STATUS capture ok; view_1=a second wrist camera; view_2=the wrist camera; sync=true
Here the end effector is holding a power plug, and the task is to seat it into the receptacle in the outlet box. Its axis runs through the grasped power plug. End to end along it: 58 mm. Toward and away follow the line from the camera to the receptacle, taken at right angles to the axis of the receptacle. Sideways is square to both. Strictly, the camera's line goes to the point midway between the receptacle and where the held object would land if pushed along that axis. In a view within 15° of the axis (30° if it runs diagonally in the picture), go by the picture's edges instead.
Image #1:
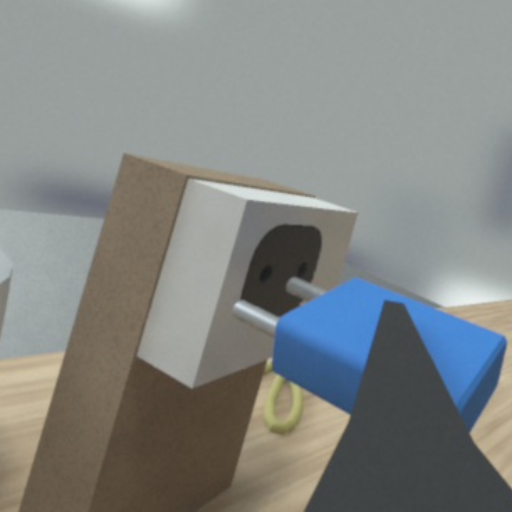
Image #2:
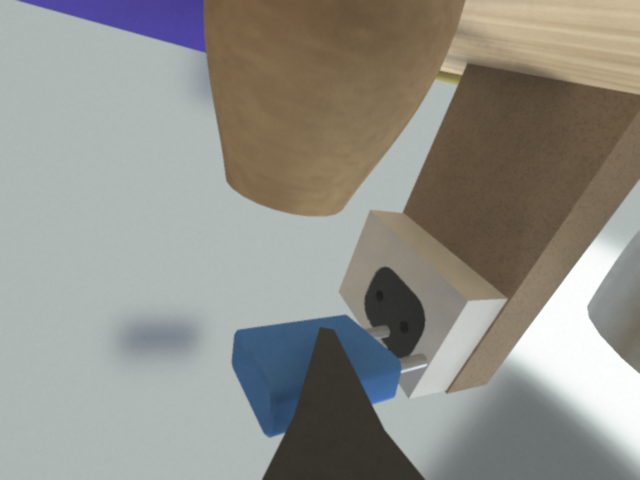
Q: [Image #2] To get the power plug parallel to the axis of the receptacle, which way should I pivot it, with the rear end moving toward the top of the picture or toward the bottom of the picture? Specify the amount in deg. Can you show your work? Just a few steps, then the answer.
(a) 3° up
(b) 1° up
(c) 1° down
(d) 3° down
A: Tip at [404, 344]
50 mm back along its center line: [275, 372]
If it were straight, that would be at [272, 361]
The difference has a component of 11.1 px toward the bottom of the picture
At about 3.67 px/mm, that's 11.1 / 3.67 = 3.0 mm
Its rear end leans asin(3.0 / 50) = 3° that way, so its tip points toward the top of the picture
Answer: a
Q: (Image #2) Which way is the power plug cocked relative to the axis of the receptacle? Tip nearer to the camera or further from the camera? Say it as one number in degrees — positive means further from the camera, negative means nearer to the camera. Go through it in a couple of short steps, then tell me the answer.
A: If it were straight, the power plug would be seen about 50° from end-on
It's seen about 48° from end-on
Its rear end leans 50 - 48 = 2° nearer to the camera, so its tip points further from the camera
Answer: 2
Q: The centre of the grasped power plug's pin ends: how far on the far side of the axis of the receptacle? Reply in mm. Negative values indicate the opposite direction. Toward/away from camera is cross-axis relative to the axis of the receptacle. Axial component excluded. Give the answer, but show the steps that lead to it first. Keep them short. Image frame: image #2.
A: Image #2: tip at [404, 344], receptacle at [391, 310]
Image #1: tip at [265, 295], receptacle at [285, 272]
Let g be the gap along the axis, d the offset away from image #2's camera, and s the offset downward in image #2
s ≈ 12.9 mm
In image #2 it looks -3.3 mm out along the axis: 0.77 g + 0.63 d - 0.04 s = -3.3
In image #1 it looks 7.2 mm across the axis (down is positive): -0.89 d - 0.45 s = 7.2
Solving: g = 8.3 mm, d = -14.6 mm
Answer: -14.6
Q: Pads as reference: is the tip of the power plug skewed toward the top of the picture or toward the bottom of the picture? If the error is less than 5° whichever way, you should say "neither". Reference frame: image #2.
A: neither
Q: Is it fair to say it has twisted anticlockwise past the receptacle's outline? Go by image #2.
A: Yes
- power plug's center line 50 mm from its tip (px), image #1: [445, 378]
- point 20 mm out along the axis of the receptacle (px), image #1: [341, 295]
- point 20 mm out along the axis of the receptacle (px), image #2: [350, 313]
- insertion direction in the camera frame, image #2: [0.88, 0.04, 0.47]
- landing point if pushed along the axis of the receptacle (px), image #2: [421, 342]
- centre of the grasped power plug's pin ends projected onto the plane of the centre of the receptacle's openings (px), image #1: [241, 284]
